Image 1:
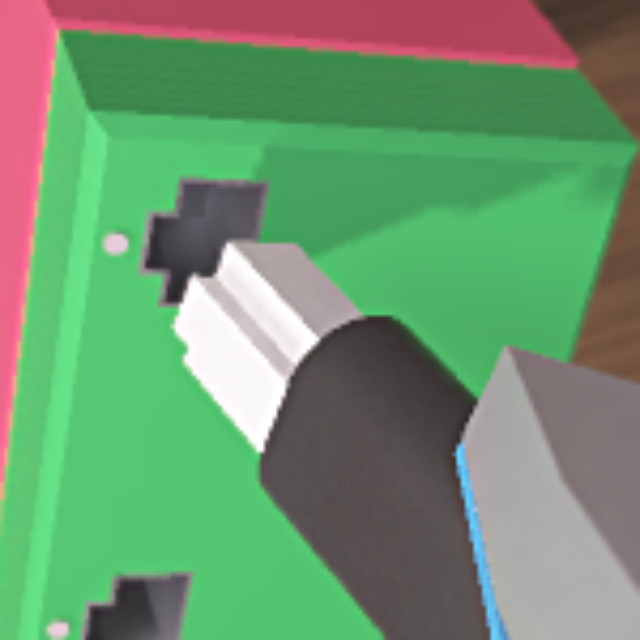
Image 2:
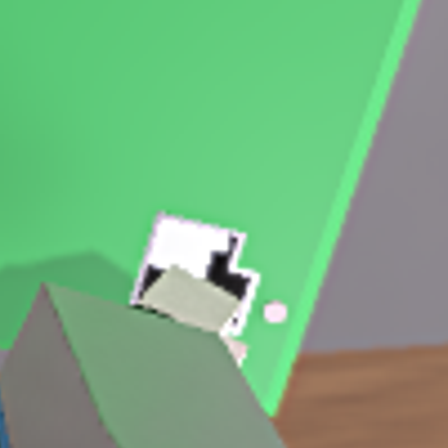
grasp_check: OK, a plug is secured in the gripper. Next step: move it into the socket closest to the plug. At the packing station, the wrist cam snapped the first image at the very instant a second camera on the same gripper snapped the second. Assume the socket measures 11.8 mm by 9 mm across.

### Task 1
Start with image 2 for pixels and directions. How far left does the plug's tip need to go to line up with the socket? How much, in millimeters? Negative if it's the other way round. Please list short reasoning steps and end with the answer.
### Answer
Tip at (179, 336), socket at (181, 287)
Gap along the axis ≈ 9.0 mm
Pushed straight in, it lands at (181, 287)
Its miss has a component of 0.1 px left
Scale that way ≈ 11.49 px/mm
Offset = 0.1 / 11.49 = 0.0 mm
Answer: 0.0
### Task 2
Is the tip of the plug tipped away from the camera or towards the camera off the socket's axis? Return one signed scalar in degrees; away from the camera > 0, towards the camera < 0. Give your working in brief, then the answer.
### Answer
Tip at (179, 336)
10 mm back along its center line: (143, 381)
If it were straight, that would be at (176, 396)
The difference has a component of 10.9 px towards the camera
At about 10.99 px/mm, that's 10.9 / 10.99 = 1.0 mm
Its back end leans asin(1.0 / 10) = 6° that way, so its tip points away from the camera
Answer: 6
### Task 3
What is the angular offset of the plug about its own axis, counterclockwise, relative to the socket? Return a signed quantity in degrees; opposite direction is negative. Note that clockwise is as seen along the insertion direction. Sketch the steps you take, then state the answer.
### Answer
Across its tip, its midline runs from (133, 310) to (225, 363)
Matched to the socket, that would run from (130, 317) to (228, 355)
So it's rolled about 10° clockwise
Answer: -10
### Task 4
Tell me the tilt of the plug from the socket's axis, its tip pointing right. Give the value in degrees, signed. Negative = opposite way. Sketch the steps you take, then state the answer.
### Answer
Tip at (179, 336)
10 mm back along its center line: (143, 381)
If it were straight, that would be at (176, 396)
The difference has a component of 34.2 px left
At about 12.71 px/mm, that's 34.2 / 12.71 = 2.7 mm
Its back end leans asin(2.7 / 10) = 16° that way, so its tip points right
Answer: 16
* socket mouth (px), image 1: (213, 245)
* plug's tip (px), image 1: (237, 300)
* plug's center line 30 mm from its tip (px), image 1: (441, 528)
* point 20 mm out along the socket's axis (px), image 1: (270, 378)
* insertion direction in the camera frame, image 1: [-0.33, -0.58, 0.74]
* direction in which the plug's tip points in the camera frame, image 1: [-0.57, -0.58, 0.58]
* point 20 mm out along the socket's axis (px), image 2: (176, 402)
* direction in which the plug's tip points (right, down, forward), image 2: [0.36, -0.36, 0.86]
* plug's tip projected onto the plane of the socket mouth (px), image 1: (213, 244)
